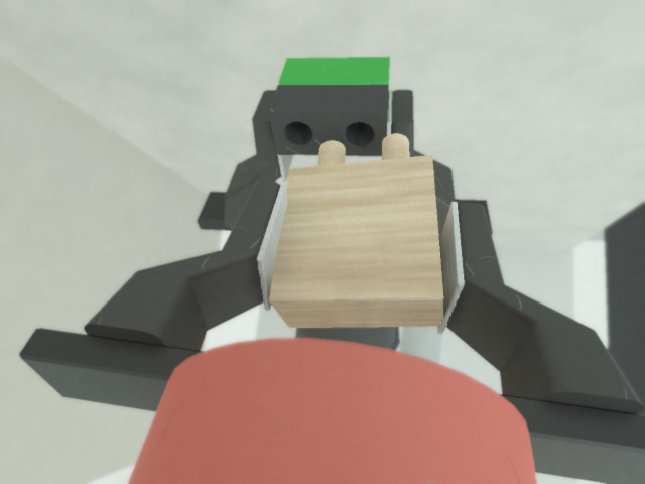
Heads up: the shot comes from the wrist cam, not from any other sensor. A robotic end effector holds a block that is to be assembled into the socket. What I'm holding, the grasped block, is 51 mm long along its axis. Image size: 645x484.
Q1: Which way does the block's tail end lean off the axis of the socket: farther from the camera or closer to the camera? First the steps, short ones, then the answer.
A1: Tip at (363, 145)
50 mm back along its center line: (357, 312)
If it were straight, that would be at (347, 298)
The difference has a component of 13.6 px farther from the camera
At about 2.42 px/mm, that's 13.6 / 2.42 = 5.6 mm
Its tail end leans asin(5.6 / 50) = 6° that way, so its tip points closer to the camera
So: farther
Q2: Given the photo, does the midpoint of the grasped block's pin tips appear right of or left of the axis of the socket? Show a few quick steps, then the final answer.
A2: Tip at (363, 145), socket at (328, 135)
Gap along the axis ≈ 3.4 mm
Pushed straight in, it lands at (364, 137)
Its miss has a component of 35.7 px right
Scale that way ≈ 3.51 px/mm
Offset = 35.7 / 3.51 = 10.2 mm
So: right
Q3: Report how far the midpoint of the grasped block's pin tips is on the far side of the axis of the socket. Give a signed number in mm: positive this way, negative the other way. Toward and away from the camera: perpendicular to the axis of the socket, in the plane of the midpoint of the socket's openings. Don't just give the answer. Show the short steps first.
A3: Tip at (363, 145), socket at (328, 135)
Gap along the axis ≈ 3.4 mm
Pushed straight in, it lands at (364, 137)
Its miss has a component of 2.3 px closer to the camera
Scale that way ≈ 2.86 px/mm
Offset = 2.3 / 2.86 = 0.8 mm
So: -0.8
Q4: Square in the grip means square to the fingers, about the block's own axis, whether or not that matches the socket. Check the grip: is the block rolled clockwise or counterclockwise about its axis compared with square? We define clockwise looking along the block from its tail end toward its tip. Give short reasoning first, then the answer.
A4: Across its tip, its midline runs from (320, 149) to (408, 140)
Square in the fingers, that would run from (319, 143) to (407, 147)
So it's rolled about 12° counterclockwise
So: counterclockwise
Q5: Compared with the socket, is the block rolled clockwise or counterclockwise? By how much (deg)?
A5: counterclockwise, 7 degrees
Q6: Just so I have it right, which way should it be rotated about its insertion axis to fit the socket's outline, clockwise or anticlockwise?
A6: Clockwise
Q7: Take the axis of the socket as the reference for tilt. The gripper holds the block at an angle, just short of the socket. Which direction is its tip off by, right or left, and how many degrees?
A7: Left, 3 degrees
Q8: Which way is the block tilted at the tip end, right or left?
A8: Left
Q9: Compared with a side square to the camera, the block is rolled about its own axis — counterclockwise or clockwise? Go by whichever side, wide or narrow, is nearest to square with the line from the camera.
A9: counterclockwise
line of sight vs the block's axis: 45 degrees
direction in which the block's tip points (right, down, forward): [0.07, -0.85, 0.53]
